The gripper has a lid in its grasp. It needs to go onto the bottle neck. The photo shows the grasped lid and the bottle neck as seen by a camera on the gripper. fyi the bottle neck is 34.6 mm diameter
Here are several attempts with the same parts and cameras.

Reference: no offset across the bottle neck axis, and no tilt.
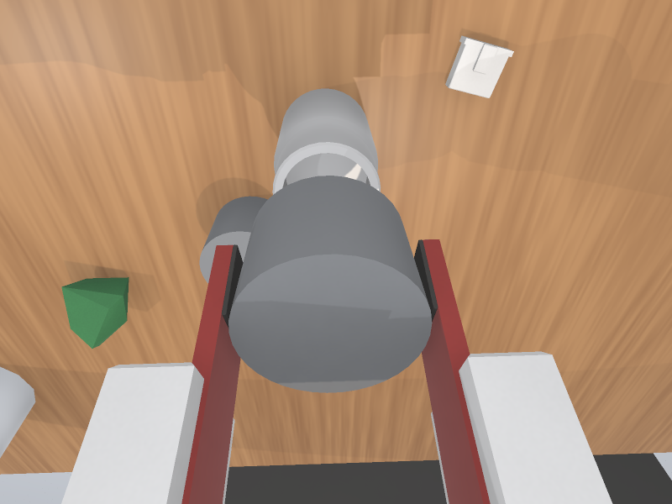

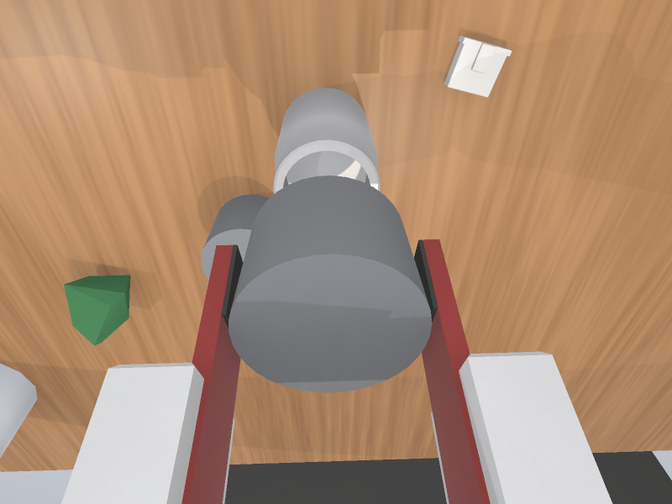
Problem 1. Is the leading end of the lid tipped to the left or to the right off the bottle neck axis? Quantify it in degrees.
0 deg
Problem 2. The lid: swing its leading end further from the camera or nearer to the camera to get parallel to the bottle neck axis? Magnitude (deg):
0 deg
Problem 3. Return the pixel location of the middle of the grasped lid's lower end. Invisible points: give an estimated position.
[328, 244]
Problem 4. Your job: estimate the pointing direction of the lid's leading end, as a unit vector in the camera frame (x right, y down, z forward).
[-0.02, -0.59, 0.81]
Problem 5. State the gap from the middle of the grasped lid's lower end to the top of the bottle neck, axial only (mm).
29

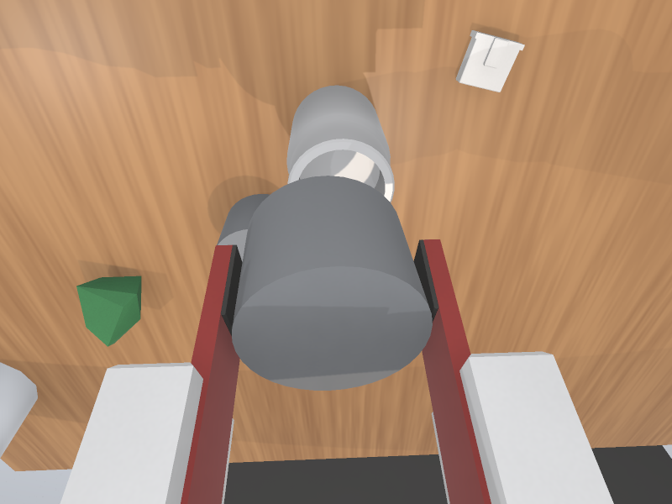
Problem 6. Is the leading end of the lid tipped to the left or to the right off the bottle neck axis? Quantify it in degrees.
2 deg left
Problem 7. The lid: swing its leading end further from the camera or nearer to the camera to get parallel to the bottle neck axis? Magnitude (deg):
4 deg further
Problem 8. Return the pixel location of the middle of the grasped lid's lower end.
[324, 242]
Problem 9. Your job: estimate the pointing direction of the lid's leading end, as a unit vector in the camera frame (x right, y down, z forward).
[-0.07, -0.65, 0.76]
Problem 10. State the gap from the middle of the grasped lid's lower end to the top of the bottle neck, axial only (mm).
29

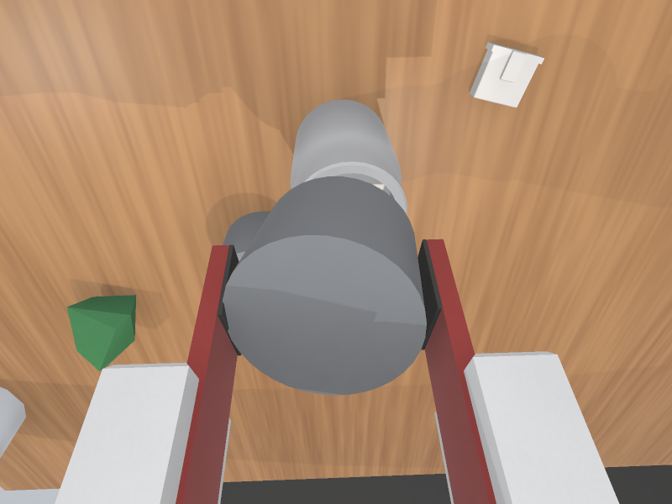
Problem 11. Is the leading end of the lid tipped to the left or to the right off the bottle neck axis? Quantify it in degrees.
8 deg right
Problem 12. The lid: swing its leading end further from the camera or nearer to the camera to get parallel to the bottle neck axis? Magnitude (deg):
7 deg nearer
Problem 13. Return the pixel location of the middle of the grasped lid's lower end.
[338, 248]
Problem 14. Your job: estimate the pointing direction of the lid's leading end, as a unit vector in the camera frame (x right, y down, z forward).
[0.12, -0.49, 0.86]
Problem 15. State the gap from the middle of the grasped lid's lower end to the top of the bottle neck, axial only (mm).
16

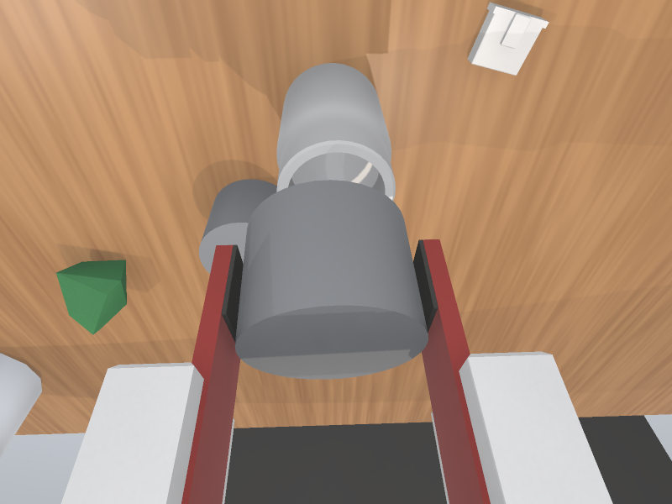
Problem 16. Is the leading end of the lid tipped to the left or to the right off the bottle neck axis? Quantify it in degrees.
1 deg left
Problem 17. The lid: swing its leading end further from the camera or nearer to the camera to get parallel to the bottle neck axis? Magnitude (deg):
11 deg further
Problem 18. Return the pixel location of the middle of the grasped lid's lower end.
[326, 235]
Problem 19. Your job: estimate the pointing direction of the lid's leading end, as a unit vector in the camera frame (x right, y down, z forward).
[-0.05, -0.81, 0.59]
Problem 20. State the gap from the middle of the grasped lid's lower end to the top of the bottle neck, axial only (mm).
18

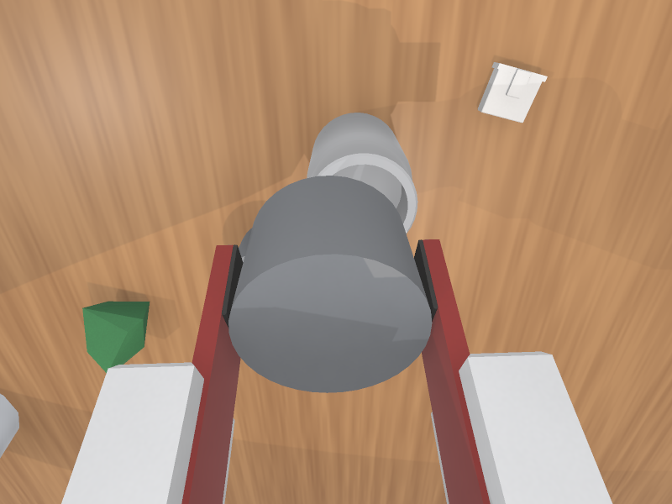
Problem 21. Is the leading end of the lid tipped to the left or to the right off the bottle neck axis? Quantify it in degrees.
2 deg left
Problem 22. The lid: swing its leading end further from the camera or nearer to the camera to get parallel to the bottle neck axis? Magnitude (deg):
7 deg further
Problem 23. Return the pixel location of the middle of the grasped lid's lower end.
[328, 244]
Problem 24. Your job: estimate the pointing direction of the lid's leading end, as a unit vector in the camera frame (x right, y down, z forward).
[-0.03, -0.59, 0.81]
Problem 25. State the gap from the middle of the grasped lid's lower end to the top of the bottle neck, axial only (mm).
22

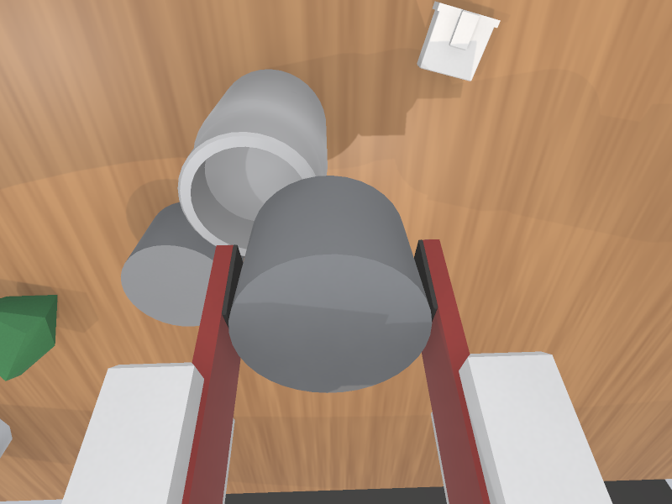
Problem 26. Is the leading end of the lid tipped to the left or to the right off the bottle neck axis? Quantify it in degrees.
0 deg
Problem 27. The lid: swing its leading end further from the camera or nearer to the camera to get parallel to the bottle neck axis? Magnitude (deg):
0 deg
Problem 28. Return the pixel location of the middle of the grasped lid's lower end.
[328, 244]
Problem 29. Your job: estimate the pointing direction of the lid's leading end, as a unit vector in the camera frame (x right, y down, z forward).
[-0.03, -0.59, 0.81]
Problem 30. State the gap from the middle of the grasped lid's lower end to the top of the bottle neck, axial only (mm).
0

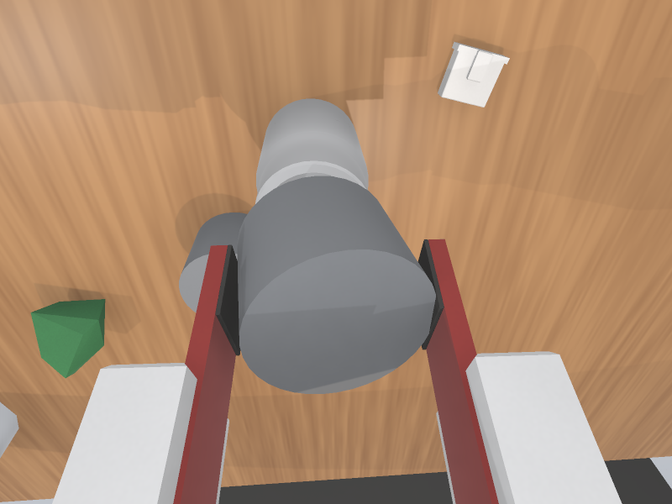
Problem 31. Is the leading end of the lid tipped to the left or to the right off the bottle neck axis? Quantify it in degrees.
9 deg left
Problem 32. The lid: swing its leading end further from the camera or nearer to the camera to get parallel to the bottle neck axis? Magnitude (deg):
1 deg nearer
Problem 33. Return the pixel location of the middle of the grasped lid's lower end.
[315, 245]
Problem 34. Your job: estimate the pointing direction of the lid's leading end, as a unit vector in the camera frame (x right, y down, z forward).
[-0.21, -0.56, 0.80]
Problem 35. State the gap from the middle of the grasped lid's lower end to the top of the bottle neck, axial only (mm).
15
